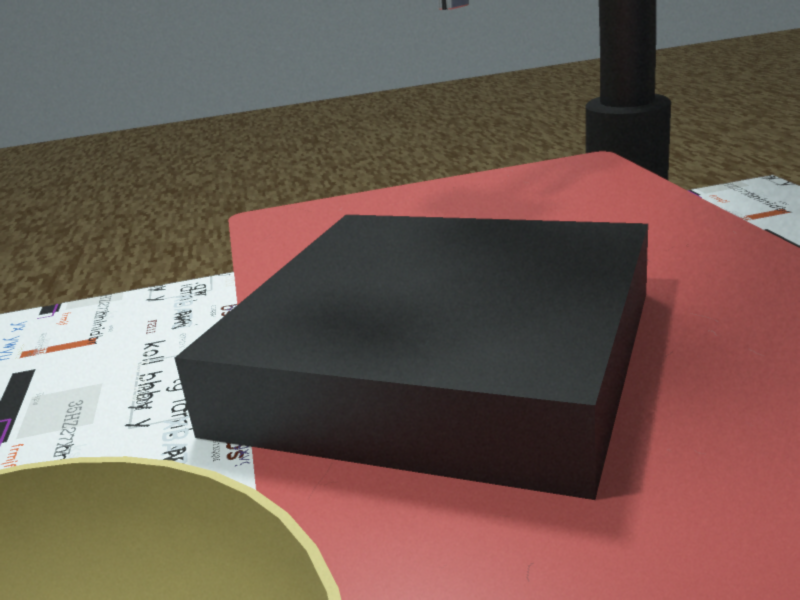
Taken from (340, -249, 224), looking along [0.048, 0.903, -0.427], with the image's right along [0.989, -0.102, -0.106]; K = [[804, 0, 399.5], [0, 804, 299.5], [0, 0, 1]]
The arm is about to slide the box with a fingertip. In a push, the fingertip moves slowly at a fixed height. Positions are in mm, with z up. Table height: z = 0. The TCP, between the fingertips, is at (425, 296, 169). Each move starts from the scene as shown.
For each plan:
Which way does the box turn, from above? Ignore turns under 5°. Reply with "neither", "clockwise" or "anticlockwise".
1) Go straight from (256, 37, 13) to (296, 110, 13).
clockwise
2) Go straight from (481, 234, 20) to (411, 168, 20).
neither
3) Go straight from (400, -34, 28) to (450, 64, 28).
anticlockwise
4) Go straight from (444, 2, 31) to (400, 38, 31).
clockwise
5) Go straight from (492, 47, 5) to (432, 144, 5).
anticlockwise
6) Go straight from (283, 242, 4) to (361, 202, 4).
clockwise
